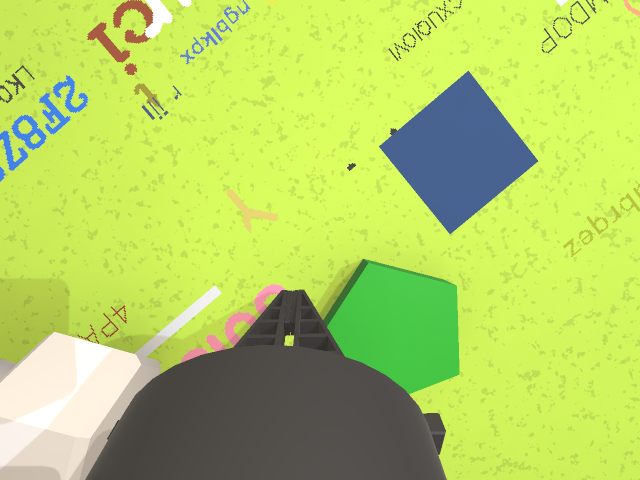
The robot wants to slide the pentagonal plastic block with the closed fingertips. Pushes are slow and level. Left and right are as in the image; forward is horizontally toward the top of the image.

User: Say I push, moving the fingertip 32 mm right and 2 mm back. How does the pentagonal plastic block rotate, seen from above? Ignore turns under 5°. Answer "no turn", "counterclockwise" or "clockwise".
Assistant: clockwise
